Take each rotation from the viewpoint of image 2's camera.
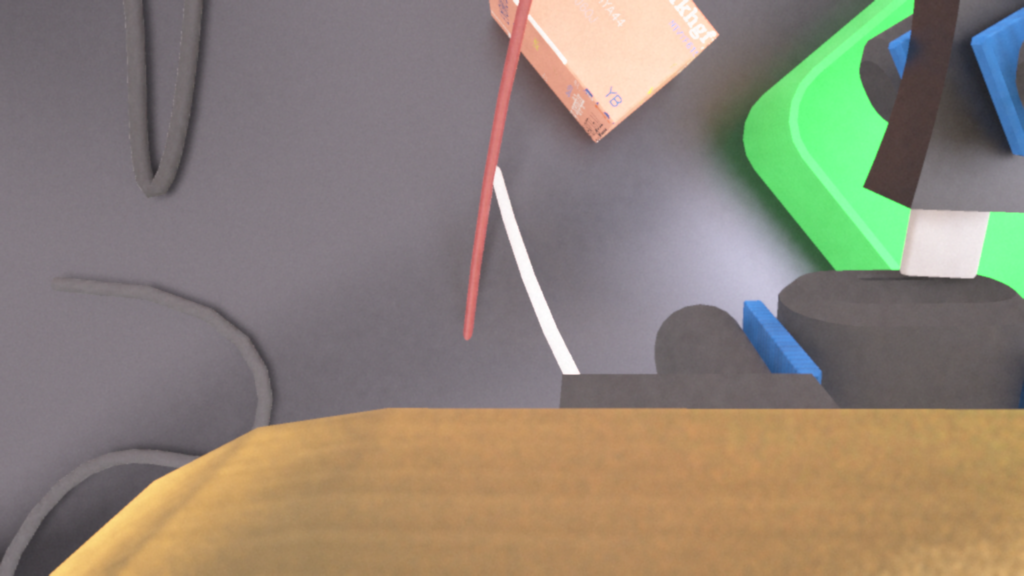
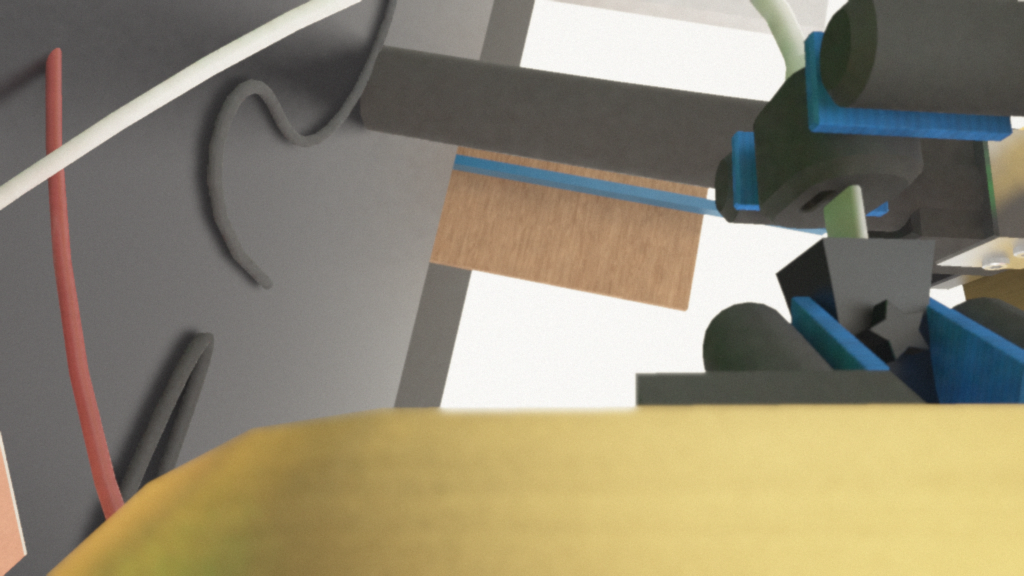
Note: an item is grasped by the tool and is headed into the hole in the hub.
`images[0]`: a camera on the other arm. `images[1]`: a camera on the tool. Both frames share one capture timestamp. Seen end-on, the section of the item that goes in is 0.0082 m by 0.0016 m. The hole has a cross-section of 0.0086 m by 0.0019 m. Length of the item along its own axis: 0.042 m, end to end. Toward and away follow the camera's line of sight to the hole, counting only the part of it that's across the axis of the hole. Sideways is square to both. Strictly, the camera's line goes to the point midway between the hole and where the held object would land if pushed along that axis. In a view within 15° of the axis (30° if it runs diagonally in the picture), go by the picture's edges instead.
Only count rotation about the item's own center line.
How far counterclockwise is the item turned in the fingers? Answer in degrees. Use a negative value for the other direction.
-8.7
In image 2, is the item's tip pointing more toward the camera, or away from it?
Away
